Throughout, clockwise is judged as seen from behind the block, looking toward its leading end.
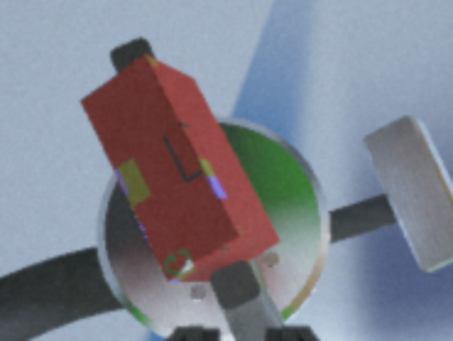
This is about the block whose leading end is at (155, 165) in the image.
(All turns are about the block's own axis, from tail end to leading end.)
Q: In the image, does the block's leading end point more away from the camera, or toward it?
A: toward

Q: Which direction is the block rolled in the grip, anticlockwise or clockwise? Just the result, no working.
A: clockwise
